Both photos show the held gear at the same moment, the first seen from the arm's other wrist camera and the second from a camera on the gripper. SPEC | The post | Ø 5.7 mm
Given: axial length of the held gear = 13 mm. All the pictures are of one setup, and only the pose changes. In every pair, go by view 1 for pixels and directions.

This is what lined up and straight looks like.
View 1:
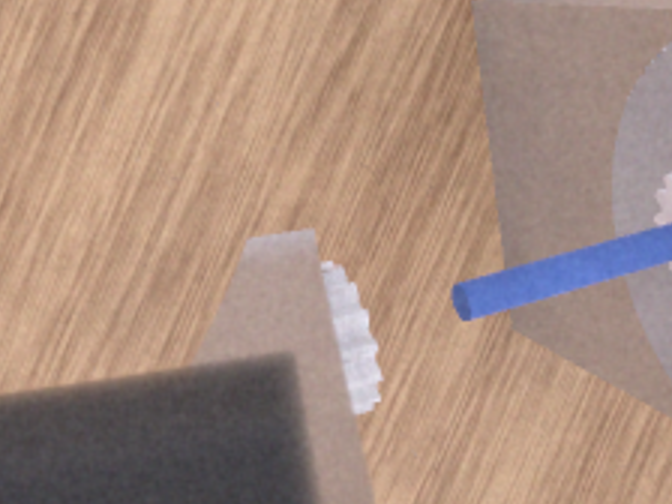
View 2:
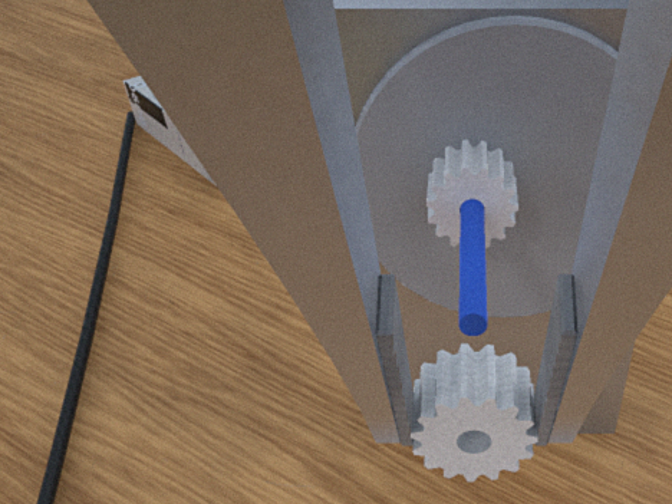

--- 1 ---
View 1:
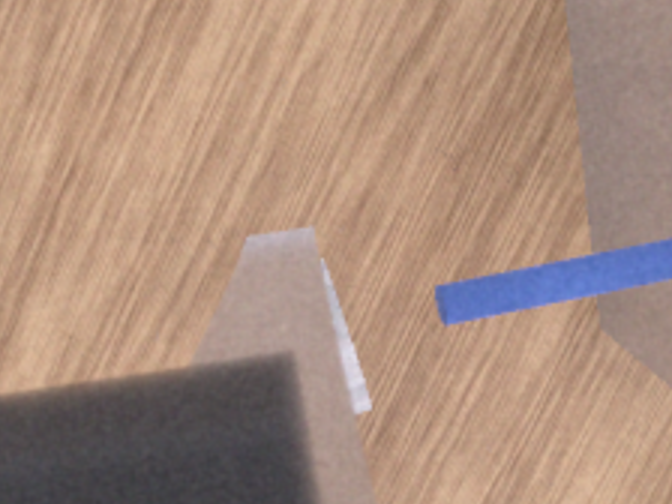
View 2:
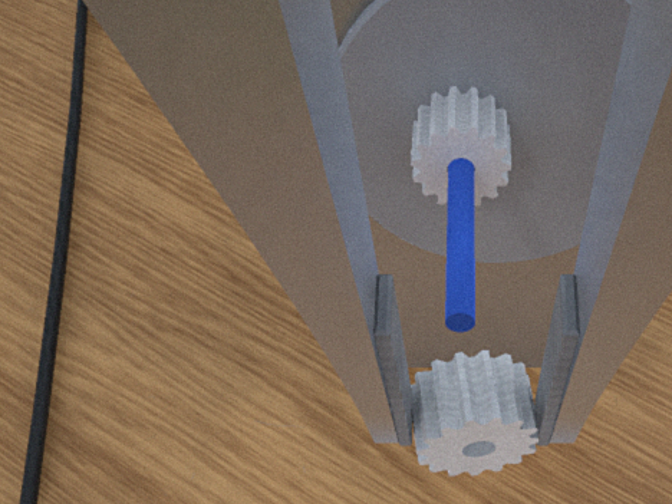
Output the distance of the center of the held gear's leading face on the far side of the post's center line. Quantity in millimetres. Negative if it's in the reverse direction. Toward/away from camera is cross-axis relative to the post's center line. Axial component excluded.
1.2
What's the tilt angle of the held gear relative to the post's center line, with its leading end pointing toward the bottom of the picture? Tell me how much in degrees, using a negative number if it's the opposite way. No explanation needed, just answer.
-6.4
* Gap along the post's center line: 13.6 mm

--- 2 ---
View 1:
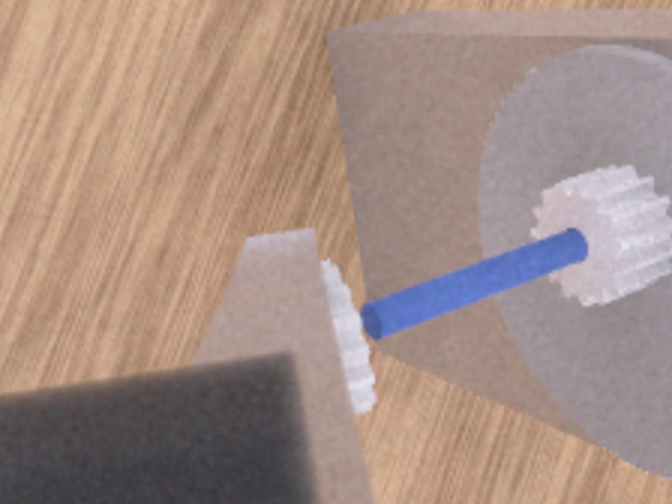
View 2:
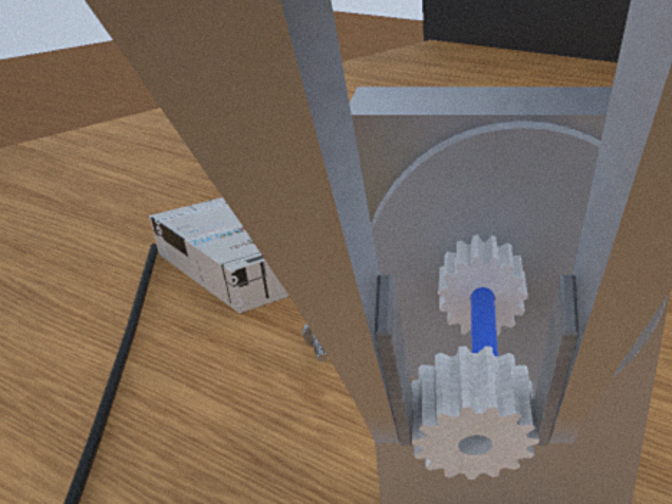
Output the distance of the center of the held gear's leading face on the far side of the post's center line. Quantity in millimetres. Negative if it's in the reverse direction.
-8.6
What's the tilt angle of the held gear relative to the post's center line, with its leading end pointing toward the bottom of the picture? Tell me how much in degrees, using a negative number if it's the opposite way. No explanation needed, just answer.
4.3
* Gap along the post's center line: 8.9 mm
